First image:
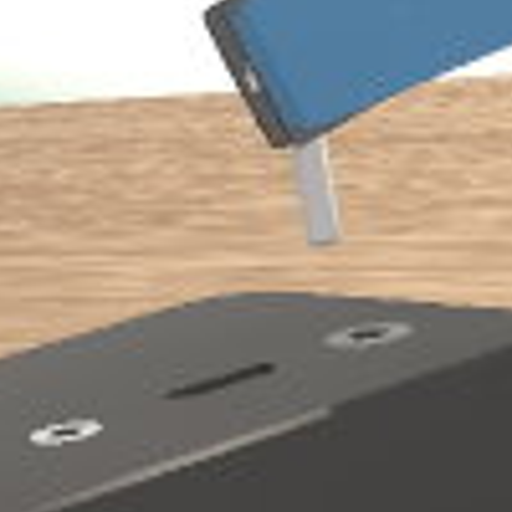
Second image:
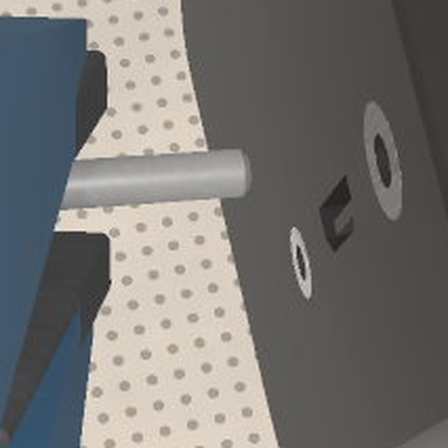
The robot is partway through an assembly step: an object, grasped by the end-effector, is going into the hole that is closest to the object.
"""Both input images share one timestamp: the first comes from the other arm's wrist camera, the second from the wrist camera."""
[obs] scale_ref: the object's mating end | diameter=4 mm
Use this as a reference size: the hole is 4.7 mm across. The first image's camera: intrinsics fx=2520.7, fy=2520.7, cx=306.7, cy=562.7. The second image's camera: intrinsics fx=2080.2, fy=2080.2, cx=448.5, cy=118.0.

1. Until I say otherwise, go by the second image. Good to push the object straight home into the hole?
Not yet. Swing the object's back end 7.0° down in the image, pivoting on its tip. Shift the object 1 mm down in the image and 3 mm towards the camera. Then slide it straight in.
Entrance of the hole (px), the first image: x=368, y=334
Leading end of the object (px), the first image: x=325, y=245
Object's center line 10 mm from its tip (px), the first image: x=309, y=155
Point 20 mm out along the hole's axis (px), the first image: x=344, y=157
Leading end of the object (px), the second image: x=247, y=172
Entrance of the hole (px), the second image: x=382, y=160
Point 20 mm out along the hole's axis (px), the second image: x=145, y=208
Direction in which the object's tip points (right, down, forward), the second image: [0.95, -0.06, 0.30]
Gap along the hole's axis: 11 mm
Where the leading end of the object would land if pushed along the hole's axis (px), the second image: x=370, y=147
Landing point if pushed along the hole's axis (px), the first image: x=338, y=339
